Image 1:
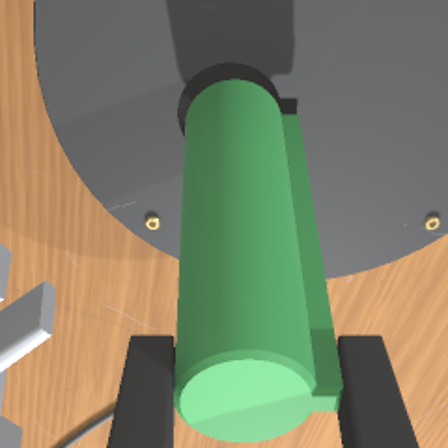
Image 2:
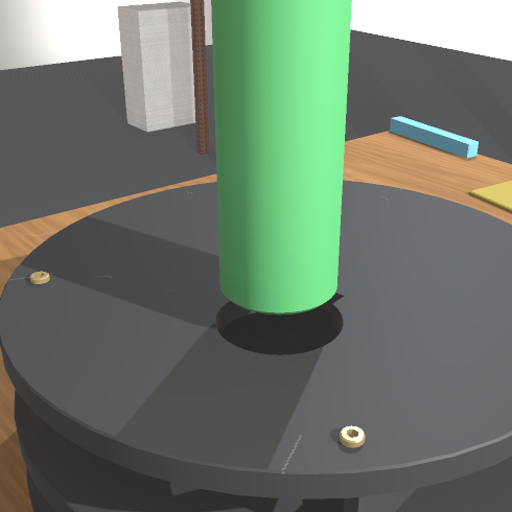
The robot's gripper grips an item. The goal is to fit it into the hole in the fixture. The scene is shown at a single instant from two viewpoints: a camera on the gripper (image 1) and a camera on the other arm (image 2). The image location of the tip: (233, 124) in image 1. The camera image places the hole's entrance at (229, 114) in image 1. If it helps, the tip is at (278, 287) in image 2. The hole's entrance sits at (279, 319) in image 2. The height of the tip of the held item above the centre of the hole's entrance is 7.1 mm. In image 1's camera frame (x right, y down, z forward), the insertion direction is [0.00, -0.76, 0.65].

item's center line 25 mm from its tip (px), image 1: (235, 179)
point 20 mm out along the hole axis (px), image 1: (230, 155)
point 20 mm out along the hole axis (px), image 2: (280, 236)
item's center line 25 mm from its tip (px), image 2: (279, 177)
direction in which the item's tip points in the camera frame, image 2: [-0.03, 0.89, 0.46]
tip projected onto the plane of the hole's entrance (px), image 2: (278, 316)
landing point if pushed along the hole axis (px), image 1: (232, 110)
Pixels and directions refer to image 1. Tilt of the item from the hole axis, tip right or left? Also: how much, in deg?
0°
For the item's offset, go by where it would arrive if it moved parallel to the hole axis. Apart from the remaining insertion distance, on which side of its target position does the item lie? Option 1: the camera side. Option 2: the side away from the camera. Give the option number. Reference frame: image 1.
1
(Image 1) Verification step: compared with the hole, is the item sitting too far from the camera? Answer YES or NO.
NO
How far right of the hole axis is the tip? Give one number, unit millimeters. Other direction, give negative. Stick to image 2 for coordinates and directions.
-0.2
